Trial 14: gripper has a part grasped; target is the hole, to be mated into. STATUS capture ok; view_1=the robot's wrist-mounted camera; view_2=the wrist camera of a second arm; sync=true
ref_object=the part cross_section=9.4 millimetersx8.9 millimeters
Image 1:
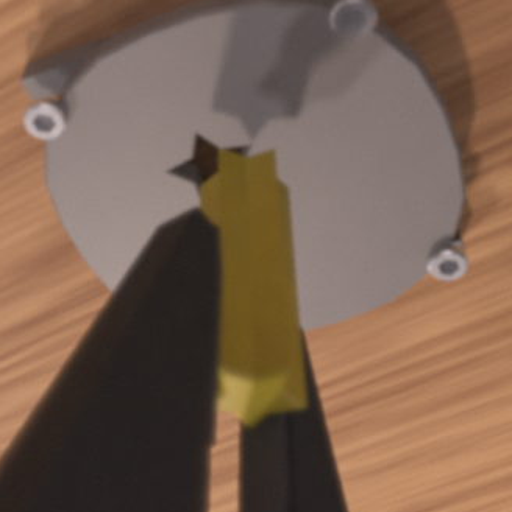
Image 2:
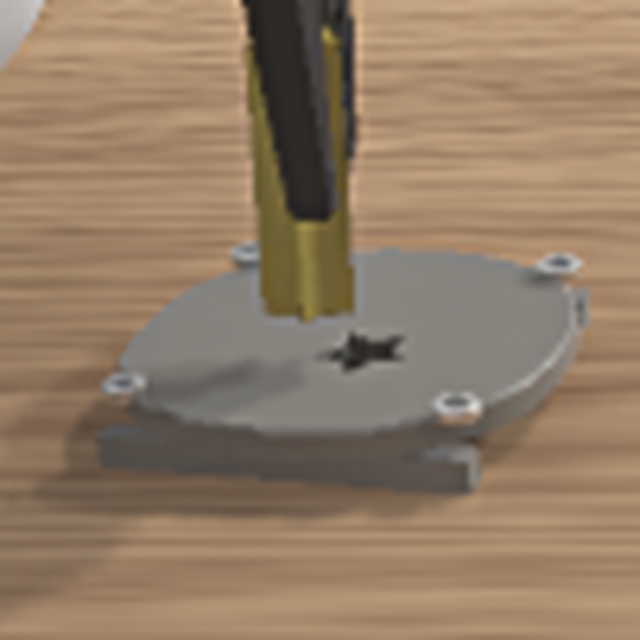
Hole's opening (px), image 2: (362, 351)
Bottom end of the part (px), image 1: (245, 174)
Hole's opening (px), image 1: (214, 169)
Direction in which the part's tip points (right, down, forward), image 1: [-0.02, -0.62, 0.78]
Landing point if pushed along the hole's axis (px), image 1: (245, 147)
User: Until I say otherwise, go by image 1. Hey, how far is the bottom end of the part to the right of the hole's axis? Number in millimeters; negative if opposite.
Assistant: +3.3
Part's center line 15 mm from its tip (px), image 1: (248, 282)
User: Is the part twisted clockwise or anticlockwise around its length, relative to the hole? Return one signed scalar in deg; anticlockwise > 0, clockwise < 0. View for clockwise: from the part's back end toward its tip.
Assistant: +12
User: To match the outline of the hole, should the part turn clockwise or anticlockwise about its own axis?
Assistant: Clockwise
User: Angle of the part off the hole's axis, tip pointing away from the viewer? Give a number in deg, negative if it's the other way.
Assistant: -6
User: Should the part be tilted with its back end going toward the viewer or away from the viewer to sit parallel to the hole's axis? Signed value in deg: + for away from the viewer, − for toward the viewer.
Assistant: -6
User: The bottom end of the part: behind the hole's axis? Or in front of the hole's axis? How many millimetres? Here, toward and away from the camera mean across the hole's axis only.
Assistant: 3.2 mm in front
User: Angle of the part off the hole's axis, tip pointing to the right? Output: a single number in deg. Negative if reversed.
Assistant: -2
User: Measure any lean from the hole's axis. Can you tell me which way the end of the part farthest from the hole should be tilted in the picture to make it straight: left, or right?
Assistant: Left
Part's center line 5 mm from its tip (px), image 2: (308, 262)
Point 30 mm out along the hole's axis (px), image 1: (201, 376)
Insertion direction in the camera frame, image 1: [0.02, -0.54, 0.84]
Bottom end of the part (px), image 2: (311, 311)
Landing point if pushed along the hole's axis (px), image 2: (316, 355)
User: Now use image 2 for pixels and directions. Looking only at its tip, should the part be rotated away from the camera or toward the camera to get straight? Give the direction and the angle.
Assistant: Away from the camera, 6°
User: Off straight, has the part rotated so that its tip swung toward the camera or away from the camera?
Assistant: Toward the camera
